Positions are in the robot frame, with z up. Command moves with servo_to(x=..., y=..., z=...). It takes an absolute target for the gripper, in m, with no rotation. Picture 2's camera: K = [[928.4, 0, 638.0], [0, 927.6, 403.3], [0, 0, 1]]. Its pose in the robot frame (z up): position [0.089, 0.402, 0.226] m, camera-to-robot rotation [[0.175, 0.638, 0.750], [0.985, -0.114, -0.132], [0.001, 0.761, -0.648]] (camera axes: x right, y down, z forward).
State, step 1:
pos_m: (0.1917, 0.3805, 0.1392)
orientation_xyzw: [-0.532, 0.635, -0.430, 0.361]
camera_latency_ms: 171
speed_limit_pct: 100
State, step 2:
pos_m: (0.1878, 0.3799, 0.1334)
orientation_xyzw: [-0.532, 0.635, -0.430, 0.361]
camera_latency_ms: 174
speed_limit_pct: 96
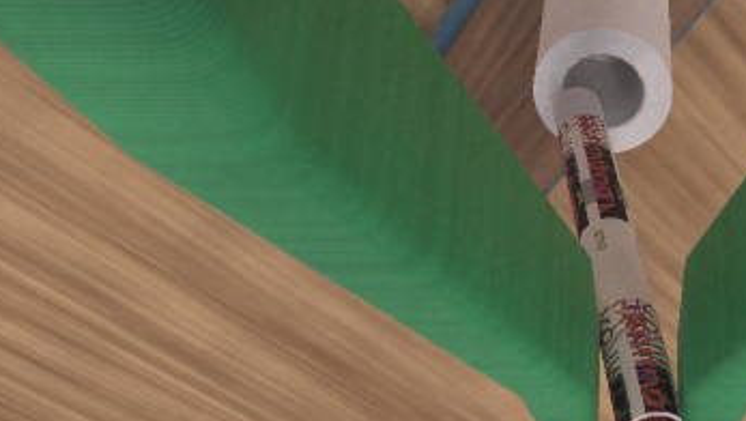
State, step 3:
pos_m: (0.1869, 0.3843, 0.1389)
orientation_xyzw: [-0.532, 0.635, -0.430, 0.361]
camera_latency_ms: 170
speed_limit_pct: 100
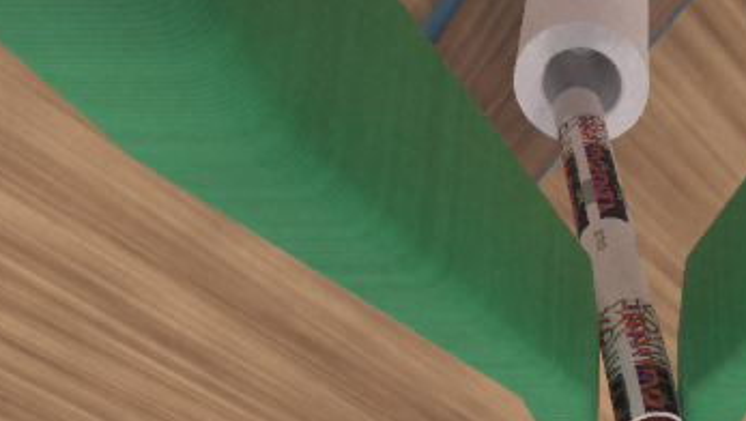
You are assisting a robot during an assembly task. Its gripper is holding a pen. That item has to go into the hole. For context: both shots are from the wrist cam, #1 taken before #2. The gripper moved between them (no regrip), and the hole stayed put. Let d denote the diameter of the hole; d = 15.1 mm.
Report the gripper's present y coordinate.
0.3843

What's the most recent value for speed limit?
100%
